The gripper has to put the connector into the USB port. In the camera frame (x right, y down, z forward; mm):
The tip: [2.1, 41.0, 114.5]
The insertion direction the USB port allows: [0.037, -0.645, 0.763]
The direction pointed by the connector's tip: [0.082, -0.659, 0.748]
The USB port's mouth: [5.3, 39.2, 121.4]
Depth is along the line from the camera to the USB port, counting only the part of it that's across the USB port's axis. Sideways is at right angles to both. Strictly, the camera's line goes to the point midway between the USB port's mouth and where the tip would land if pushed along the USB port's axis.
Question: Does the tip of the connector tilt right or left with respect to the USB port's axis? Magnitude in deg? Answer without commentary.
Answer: 2.6° right
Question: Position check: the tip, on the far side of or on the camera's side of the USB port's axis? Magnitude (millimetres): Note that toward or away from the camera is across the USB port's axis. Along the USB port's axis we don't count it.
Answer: 3.2 mm to the camera's side
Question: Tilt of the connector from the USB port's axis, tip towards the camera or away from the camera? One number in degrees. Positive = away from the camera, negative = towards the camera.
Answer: -1.1
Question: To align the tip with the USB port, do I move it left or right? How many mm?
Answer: 2.9 mm right
